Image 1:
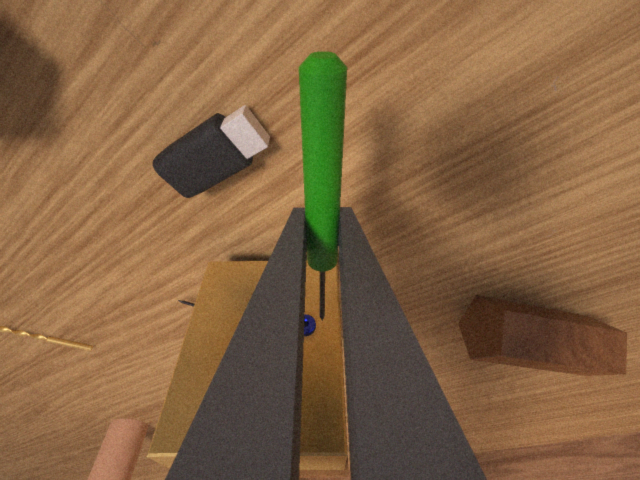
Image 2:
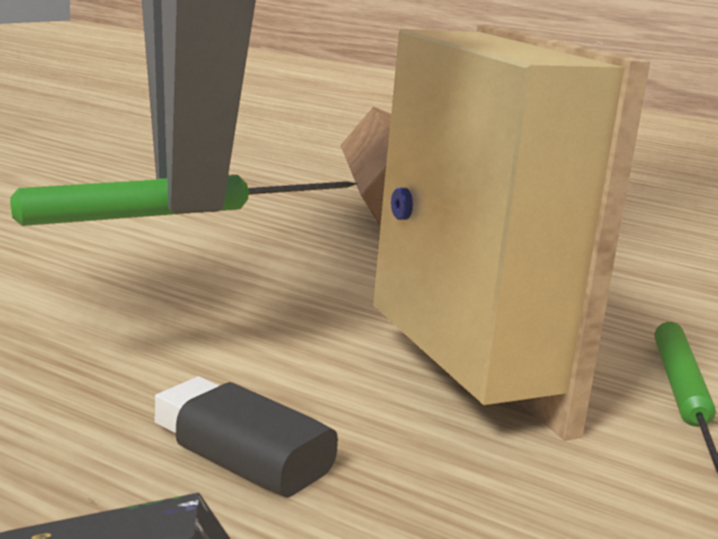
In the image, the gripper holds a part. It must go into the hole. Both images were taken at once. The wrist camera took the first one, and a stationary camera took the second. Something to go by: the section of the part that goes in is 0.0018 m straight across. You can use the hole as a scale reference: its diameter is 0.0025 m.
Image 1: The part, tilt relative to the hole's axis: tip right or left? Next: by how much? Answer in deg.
1 degree left
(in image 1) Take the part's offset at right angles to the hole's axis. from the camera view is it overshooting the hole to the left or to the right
to the right
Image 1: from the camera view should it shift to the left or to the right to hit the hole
to the left
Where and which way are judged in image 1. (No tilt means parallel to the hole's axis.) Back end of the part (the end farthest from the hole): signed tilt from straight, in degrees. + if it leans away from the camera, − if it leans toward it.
2°
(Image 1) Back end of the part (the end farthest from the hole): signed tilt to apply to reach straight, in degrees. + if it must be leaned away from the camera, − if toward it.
-2°
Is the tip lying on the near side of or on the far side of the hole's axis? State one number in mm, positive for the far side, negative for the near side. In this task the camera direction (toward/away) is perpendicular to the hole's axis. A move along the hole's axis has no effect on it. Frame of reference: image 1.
-4.2
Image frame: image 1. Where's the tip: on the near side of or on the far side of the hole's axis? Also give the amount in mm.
4.2 mm to the near side
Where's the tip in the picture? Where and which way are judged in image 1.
(322, 320)
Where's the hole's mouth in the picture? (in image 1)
(304, 323)
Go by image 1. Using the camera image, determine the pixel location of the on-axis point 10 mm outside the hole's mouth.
(303, 309)
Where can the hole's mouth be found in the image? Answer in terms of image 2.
(397, 203)
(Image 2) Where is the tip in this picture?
(357, 183)
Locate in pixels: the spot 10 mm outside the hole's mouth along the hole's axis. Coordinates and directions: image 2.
(361, 205)
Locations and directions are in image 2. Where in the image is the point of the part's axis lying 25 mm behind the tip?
(264, 190)
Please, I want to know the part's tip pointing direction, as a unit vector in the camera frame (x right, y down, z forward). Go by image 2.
[0.92, -0.10, 0.38]
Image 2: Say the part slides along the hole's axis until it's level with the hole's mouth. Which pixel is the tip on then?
(387, 182)
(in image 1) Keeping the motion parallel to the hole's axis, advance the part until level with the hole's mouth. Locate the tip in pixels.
(322, 332)
